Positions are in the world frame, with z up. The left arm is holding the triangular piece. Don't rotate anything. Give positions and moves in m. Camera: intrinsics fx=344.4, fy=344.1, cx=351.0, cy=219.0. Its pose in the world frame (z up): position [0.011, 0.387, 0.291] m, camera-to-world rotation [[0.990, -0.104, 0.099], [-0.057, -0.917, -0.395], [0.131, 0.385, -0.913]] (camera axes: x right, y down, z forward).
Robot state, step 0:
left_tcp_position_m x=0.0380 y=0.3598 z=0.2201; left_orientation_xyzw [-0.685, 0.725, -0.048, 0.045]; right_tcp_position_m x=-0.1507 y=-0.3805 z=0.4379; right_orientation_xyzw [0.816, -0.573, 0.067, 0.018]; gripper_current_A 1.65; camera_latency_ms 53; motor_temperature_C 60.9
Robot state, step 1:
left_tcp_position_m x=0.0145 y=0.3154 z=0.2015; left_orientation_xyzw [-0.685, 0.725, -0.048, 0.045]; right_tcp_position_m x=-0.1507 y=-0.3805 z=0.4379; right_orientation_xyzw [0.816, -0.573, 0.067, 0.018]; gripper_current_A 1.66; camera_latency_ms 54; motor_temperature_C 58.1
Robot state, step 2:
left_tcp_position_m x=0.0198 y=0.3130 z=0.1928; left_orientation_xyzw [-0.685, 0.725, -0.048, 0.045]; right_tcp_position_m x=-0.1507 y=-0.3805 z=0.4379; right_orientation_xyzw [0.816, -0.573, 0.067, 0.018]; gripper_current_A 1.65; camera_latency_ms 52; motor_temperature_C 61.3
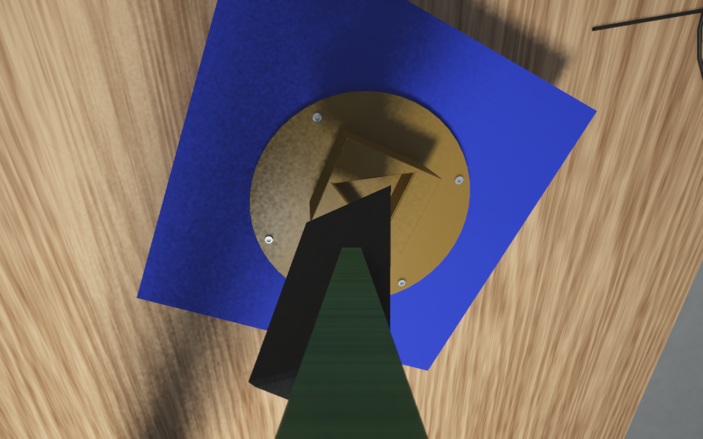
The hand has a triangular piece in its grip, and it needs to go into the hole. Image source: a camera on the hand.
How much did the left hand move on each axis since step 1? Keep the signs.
x=0.0053 y=-0.0024 z=-0.0087
